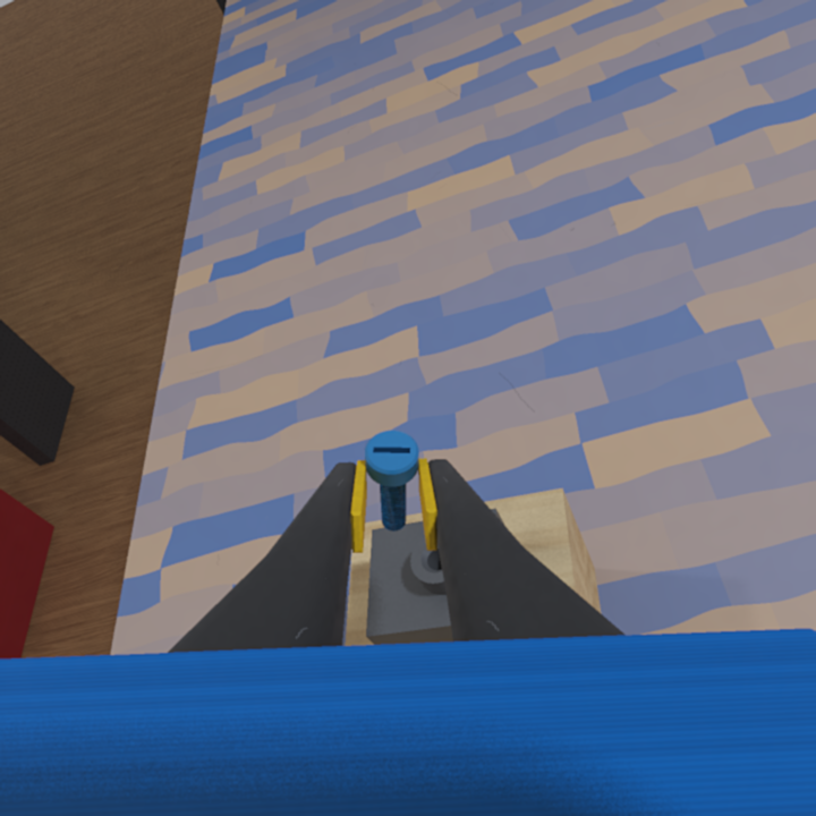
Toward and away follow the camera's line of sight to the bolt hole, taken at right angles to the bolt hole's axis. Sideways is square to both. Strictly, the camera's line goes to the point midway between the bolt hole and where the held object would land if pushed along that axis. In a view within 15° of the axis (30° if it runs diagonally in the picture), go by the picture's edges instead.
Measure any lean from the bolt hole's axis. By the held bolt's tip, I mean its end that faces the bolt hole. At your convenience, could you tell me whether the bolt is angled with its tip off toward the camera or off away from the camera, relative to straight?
Away
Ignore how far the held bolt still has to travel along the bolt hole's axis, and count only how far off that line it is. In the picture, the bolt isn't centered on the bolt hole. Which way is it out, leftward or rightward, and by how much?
Leftward, 3.4 mm
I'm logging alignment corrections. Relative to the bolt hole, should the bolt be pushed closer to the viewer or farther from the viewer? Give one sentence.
It should be pushed farther from the viewer.
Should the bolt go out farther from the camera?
Yes
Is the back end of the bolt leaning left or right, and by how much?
Right, 17.3°
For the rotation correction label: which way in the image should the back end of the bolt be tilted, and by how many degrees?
Left, 17.3°
